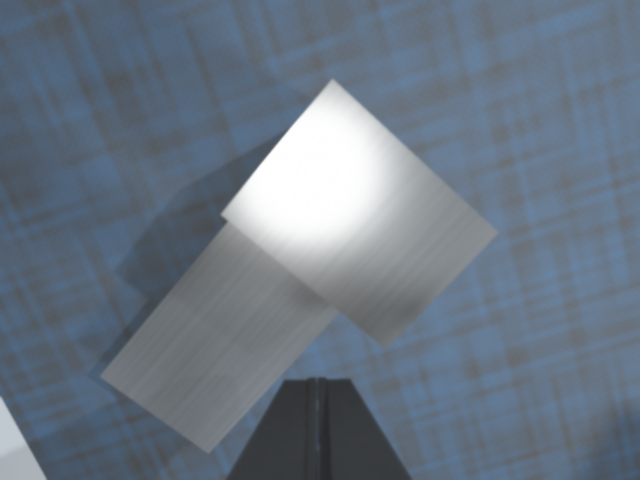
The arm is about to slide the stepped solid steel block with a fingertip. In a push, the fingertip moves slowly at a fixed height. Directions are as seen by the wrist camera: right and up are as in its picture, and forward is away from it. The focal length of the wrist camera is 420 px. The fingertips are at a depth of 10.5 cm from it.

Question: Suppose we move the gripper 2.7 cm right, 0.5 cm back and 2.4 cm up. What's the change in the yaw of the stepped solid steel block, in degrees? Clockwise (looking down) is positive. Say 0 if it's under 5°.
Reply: -18

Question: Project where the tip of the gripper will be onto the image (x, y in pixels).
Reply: [432, 306]
